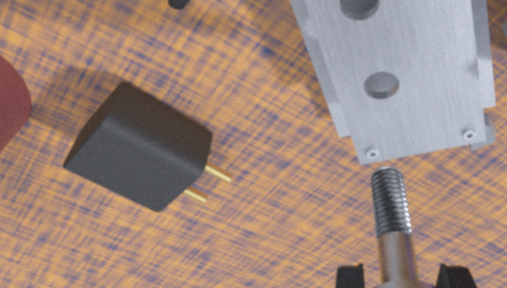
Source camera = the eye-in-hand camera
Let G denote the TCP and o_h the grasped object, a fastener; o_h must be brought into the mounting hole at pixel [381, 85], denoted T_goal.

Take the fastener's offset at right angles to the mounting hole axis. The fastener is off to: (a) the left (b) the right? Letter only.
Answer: a
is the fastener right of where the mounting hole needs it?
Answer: no
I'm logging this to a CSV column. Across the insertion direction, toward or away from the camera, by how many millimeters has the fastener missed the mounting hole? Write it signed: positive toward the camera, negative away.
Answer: -14.8
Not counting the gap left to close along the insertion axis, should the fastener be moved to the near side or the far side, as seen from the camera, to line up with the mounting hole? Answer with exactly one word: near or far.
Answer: near
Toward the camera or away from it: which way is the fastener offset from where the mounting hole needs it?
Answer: Away
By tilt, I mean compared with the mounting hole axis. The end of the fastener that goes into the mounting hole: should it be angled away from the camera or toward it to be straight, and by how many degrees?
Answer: Away from the camera, 4°
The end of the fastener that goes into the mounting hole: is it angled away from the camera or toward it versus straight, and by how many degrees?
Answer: Toward the camera, 4°
